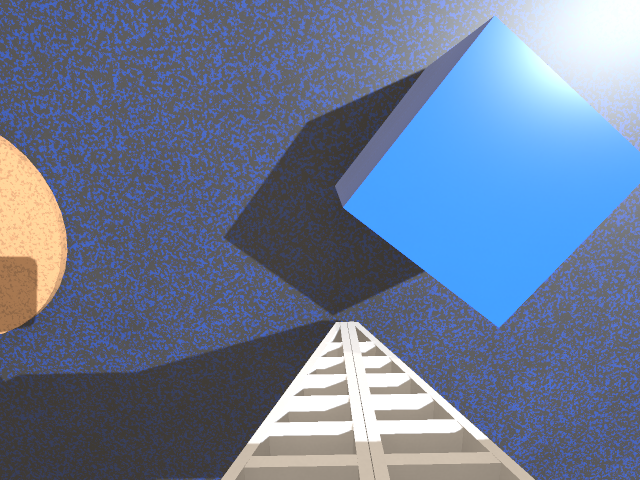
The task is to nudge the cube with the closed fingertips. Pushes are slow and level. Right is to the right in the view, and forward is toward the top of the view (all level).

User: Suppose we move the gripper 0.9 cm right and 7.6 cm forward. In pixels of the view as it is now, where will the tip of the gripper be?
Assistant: (372, 166)

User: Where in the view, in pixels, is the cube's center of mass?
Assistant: (457, 178)

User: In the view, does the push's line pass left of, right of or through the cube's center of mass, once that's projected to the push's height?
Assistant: Left of it

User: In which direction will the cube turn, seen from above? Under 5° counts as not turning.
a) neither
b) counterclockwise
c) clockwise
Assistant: c

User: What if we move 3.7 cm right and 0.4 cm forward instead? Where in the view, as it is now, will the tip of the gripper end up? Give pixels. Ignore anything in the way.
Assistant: (429, 328)

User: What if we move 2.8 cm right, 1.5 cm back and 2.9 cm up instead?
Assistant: (424, 410)

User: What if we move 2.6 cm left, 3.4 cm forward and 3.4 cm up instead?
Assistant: (280, 295)
